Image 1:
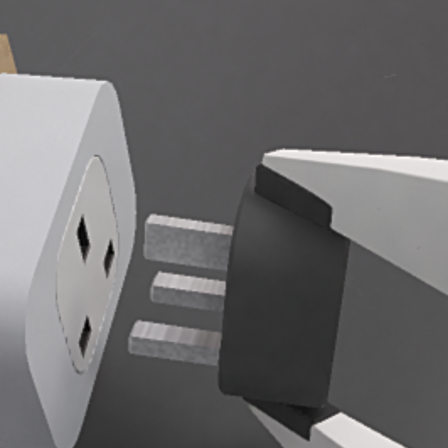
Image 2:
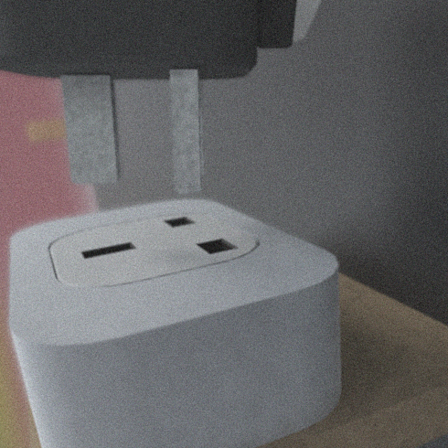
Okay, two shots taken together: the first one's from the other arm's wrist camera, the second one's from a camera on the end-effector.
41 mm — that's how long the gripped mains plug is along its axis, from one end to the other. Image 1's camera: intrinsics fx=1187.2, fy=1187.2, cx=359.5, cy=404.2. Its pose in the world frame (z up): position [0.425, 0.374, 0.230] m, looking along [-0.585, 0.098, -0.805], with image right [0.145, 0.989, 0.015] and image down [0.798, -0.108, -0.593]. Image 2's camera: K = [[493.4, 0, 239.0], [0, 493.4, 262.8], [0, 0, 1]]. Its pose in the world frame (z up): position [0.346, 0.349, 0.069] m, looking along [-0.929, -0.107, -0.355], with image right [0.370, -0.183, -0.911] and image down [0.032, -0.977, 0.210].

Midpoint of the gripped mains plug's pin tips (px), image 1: [144, 269]
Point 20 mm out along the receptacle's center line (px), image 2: [131, 133]
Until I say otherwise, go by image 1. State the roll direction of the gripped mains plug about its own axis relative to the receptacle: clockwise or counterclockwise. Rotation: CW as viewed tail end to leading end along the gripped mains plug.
Clockwise
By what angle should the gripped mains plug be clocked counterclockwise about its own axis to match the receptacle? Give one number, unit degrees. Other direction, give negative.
21
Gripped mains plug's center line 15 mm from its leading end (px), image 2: [133, 94]
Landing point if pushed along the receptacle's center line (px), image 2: [148, 242]
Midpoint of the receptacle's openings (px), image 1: [89, 265]
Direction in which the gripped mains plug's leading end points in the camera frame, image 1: [-0.99, -0.14, -0.03]
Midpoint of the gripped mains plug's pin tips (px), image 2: [139, 182]
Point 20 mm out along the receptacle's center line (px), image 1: [186, 273]
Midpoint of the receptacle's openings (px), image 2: [148, 242]
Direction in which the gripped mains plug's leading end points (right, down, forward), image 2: [0.00, 0.96, 0.29]
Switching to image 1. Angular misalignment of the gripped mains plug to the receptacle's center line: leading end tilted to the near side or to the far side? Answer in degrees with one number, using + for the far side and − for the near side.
-4
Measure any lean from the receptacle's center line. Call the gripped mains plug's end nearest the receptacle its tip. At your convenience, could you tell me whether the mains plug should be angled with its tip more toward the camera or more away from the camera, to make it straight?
Away
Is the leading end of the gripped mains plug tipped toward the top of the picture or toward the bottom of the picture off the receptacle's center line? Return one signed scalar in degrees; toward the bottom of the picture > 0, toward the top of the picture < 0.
-4
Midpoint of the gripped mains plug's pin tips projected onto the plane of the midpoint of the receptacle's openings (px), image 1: [89, 265]
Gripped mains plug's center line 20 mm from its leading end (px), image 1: [242, 284]
